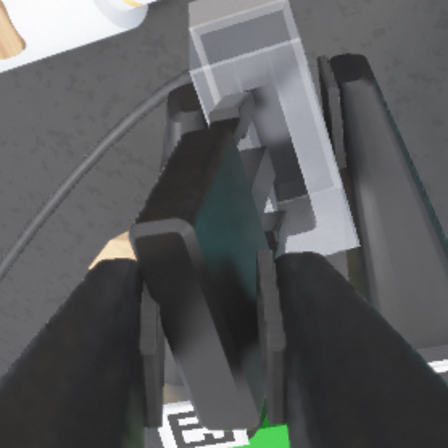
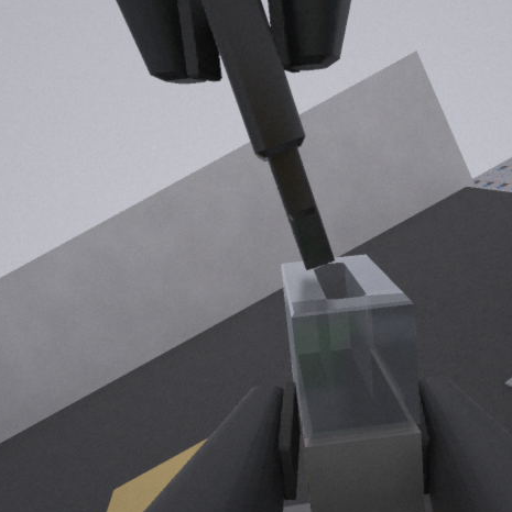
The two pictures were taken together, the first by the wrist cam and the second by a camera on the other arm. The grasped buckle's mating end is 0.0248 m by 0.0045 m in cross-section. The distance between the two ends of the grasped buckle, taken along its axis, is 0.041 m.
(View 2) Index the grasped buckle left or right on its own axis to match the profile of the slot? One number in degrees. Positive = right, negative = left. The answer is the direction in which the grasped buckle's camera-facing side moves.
0.5
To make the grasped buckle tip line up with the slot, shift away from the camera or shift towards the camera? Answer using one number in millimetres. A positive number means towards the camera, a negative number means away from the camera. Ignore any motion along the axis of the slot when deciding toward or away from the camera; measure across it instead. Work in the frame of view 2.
2.9
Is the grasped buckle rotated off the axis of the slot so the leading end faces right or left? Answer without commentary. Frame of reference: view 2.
right
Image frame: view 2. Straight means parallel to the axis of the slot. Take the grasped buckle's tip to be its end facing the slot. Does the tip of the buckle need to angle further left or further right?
Further left
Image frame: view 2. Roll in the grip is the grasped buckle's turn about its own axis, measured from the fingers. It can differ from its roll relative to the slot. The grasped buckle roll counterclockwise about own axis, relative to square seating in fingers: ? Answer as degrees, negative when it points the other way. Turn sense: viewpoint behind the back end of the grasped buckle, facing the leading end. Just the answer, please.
15.1
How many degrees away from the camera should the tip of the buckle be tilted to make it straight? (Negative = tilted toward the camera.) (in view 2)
1.8°
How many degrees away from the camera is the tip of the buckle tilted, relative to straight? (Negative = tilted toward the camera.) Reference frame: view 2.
-1.8°
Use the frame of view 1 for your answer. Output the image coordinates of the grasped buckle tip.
(256, 161)
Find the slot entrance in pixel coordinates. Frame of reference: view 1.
(278, 163)
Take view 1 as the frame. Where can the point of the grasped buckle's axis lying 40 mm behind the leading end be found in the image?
(195, 331)
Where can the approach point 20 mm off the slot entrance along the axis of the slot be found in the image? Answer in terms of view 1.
(292, 233)
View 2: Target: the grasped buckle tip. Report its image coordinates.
(315, 256)
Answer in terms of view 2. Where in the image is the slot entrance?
(336, 278)
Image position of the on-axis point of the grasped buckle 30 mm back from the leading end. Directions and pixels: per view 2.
(253, 72)
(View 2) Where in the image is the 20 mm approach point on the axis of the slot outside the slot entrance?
(325, 151)
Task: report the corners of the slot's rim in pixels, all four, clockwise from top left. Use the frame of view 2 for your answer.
(311, 265), (343, 262), (367, 295), (327, 300)
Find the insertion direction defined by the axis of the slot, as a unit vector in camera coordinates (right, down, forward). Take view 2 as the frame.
[0.09, 0.96, 0.27]
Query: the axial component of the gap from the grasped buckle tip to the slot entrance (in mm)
3.5 mm
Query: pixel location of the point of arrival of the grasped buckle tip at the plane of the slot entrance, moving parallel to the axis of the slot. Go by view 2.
(317, 276)
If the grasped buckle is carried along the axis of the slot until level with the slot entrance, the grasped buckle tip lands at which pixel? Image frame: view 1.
(255, 151)
